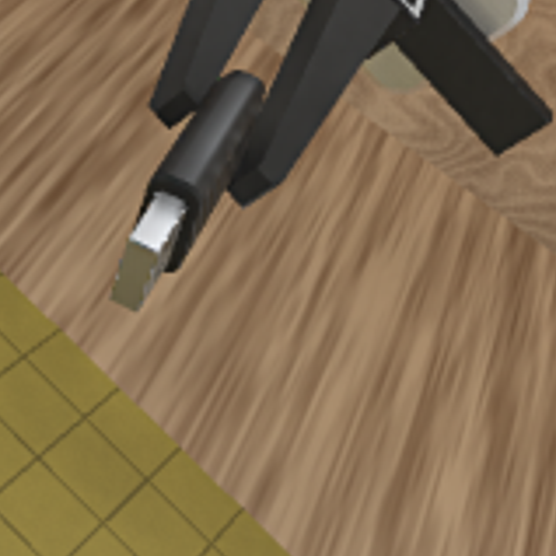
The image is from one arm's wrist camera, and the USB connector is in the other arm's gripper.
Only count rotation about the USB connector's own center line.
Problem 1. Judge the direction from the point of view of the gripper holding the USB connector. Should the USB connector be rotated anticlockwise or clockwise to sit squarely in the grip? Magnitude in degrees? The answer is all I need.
29 degrees anticlockwise
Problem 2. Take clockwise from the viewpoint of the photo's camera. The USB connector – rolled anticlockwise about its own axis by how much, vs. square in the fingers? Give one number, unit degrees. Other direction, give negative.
+29
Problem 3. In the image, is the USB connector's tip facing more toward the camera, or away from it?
toward
